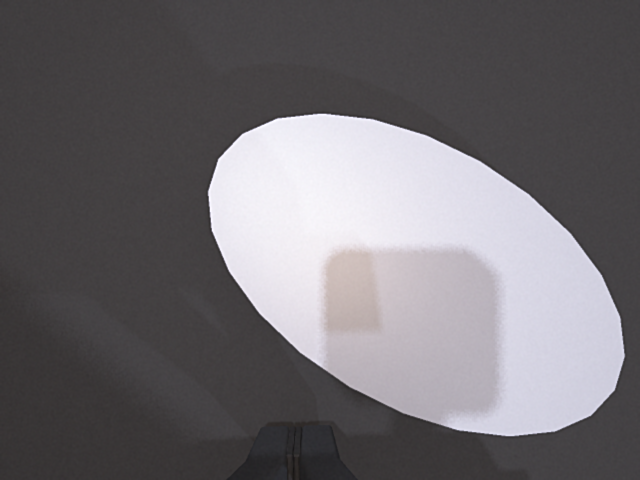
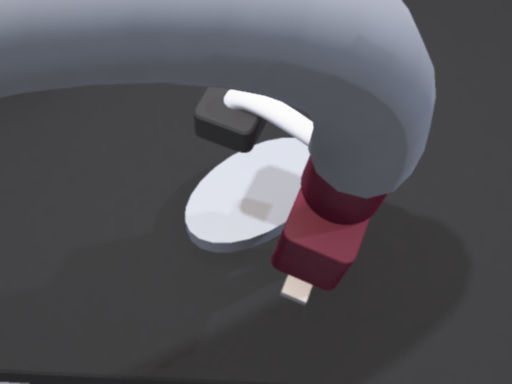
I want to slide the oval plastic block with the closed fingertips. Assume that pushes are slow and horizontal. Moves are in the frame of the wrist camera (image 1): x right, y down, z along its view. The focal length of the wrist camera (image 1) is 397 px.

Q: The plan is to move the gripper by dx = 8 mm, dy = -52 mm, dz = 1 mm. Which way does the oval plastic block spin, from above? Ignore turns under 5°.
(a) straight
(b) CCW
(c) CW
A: c

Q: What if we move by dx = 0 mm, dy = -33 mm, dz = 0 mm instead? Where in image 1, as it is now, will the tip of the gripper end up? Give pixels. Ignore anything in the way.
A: (296, 341)
